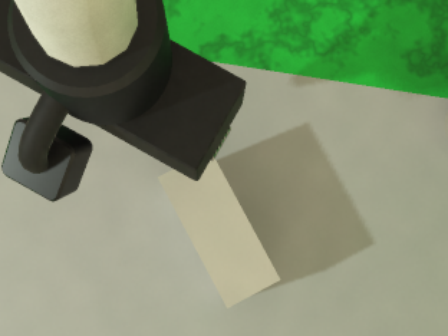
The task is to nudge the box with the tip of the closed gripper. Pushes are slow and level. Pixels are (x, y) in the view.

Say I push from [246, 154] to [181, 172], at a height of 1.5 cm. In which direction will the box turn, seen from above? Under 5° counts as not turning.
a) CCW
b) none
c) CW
a
